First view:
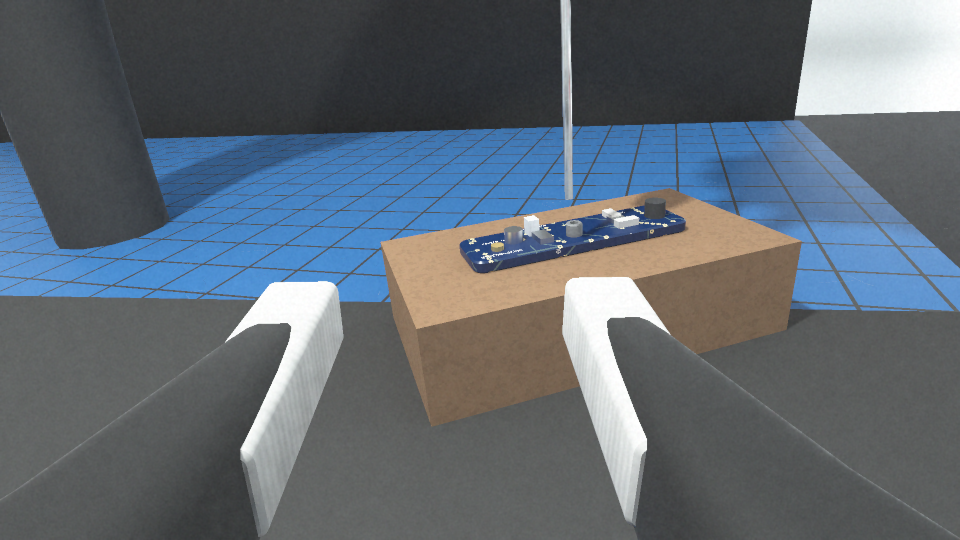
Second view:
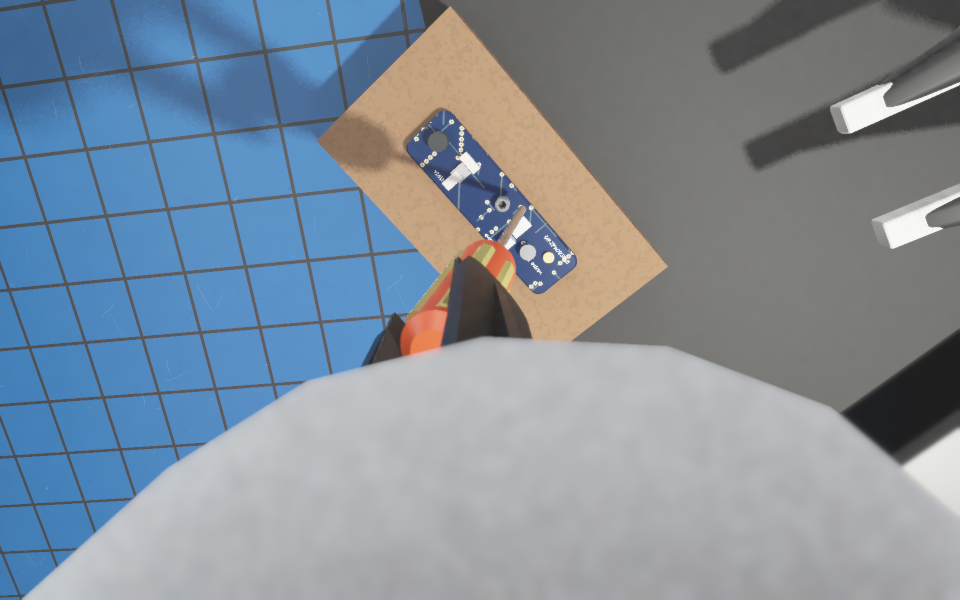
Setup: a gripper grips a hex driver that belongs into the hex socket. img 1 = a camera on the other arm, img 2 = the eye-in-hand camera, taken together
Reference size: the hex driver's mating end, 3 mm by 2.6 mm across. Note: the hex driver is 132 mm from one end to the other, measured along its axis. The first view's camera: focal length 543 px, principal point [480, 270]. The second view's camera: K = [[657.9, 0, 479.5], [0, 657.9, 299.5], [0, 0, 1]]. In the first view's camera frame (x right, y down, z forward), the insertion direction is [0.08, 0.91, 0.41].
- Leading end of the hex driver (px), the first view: [568, 199]
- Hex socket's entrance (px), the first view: [574, 222]
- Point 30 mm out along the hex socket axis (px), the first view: [572, 139]
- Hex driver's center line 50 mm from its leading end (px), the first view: [565, 40]
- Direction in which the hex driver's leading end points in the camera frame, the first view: [0.07, 0.95, 0.31]
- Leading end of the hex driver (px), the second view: [522, 208]
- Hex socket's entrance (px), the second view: [502, 204]
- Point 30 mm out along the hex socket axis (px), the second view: [498, 220]
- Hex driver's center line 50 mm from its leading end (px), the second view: [501, 243]
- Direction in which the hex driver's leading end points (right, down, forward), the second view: [0.19, -0.34, 0.92]
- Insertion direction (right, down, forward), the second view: [0.08, -0.32, 0.95]
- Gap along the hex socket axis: 11 mm
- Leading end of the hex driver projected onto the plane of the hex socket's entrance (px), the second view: [523, 203]
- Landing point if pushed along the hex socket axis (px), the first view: [569, 230]
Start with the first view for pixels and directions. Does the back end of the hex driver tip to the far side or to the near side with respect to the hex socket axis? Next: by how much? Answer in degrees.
Far side, 7 degrees
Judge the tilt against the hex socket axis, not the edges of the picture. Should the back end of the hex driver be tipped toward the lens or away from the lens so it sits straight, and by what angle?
Toward the lens, 7°
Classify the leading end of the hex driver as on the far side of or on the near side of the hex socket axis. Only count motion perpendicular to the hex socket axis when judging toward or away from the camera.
Near side
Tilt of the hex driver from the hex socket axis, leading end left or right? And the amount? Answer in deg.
0 degrees
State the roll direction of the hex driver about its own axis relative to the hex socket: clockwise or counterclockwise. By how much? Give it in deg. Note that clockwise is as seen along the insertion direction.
Unclear from this view: somewhere between 20 degrees clockwise and 11 degrees counterclockwise. A closer look or another angle would help.
